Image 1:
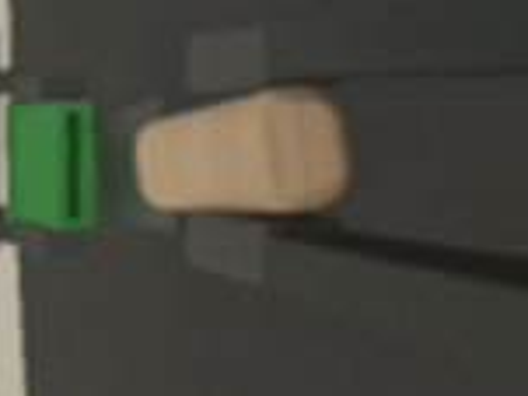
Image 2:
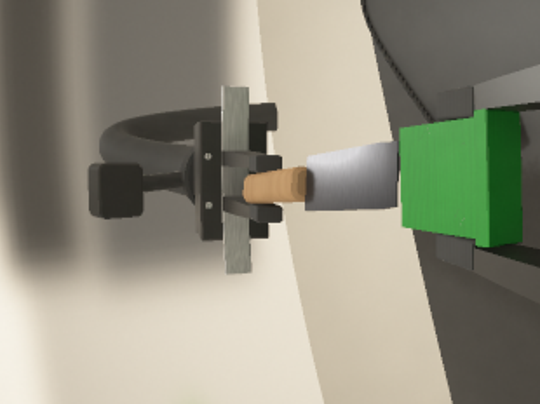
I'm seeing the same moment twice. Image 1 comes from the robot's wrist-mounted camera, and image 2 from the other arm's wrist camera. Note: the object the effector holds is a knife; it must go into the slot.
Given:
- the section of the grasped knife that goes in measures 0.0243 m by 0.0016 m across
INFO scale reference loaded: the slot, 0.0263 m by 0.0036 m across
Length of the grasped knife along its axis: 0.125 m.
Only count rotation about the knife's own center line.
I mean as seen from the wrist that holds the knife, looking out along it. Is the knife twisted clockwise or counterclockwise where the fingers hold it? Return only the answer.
Counterclockwise

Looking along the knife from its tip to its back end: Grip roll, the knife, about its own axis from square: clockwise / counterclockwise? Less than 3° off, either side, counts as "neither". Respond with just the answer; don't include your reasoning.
Clockwise

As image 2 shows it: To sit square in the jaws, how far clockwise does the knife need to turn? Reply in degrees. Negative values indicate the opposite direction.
-7

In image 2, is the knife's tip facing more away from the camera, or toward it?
Toward
